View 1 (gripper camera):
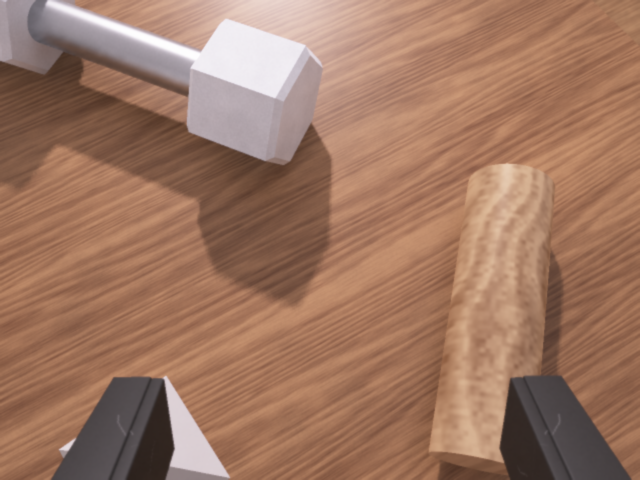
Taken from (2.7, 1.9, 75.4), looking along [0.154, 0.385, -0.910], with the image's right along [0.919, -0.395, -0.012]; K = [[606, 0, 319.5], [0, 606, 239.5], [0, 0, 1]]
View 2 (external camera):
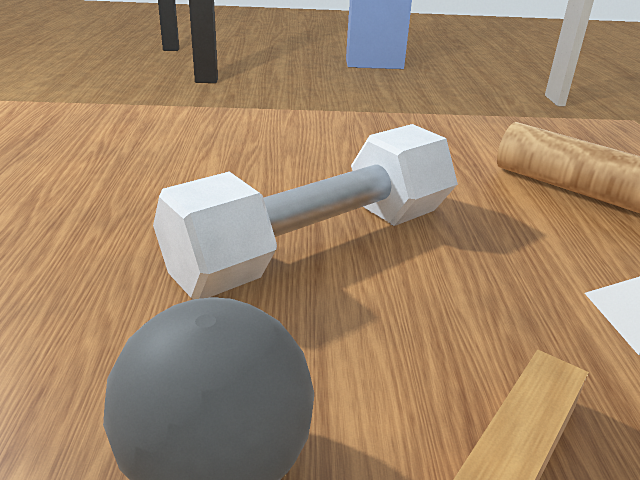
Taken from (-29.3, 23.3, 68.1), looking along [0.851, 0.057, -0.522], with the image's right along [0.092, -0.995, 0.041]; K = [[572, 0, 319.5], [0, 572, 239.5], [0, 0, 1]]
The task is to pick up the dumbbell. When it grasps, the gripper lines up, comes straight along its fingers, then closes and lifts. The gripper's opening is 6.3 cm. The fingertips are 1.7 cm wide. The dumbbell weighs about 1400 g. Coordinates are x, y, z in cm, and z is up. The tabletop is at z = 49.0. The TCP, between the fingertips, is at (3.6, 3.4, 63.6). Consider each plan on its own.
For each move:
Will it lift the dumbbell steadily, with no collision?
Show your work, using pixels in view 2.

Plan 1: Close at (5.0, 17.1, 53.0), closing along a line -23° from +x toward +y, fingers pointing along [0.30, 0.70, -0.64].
Open fingertips: (439, 190) and (468, 156)
Their height above the table: 4.0 cm
Way in: clear.
Between the pads: nothing. They close 0.4 cm short of it.
Answer: No.

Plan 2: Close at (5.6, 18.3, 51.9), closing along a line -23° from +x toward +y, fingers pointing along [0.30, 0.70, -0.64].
Open fingertips: (415, 200) and (446, 165)
Their height above the table: 2.9 cm
Way in: clear.
The fingers overlap it by 1.4 cm from their tips.
They meet a corner or a slope.
That's too steep for friction to hold.
Answer: No.
